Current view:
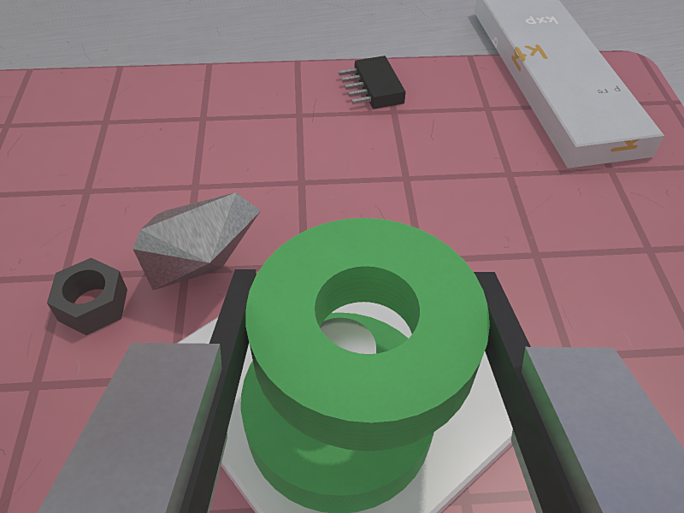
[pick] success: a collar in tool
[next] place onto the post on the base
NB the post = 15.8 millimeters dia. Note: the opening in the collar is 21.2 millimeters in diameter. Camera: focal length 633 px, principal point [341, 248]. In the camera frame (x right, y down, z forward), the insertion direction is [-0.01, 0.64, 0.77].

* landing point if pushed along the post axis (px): [364, 347]
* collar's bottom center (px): [364, 342]
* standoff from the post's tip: 2.1 mm
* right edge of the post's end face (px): [376, 349]
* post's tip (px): [340, 347]
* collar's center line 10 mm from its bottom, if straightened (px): [366, 316]
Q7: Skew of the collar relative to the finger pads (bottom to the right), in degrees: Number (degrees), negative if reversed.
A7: 0
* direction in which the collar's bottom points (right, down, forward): [-0.01, 0.64, 0.77]
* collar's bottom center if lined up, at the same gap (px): [340, 343]
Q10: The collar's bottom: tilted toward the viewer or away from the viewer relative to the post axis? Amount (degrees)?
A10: 0 degrees
